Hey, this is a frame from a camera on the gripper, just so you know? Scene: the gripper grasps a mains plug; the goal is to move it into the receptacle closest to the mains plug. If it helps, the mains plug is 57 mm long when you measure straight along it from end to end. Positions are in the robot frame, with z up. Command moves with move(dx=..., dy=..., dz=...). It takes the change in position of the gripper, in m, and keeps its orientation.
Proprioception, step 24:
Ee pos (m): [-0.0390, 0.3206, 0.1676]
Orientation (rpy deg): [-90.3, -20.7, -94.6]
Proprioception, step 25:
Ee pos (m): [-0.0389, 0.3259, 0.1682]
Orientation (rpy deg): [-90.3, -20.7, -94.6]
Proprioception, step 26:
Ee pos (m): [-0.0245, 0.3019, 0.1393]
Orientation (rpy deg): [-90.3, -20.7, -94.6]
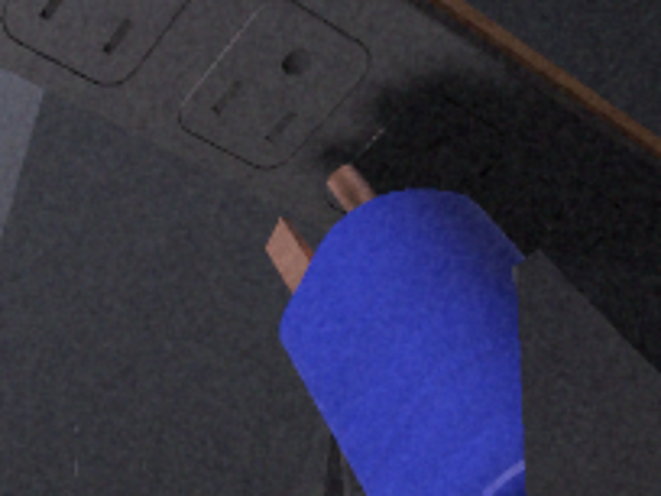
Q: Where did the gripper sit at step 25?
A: [-0.0389, 0.3259, 0.1682]
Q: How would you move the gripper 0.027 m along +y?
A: move(dx=0.0000, dy=0.0270, dz=0.0000)
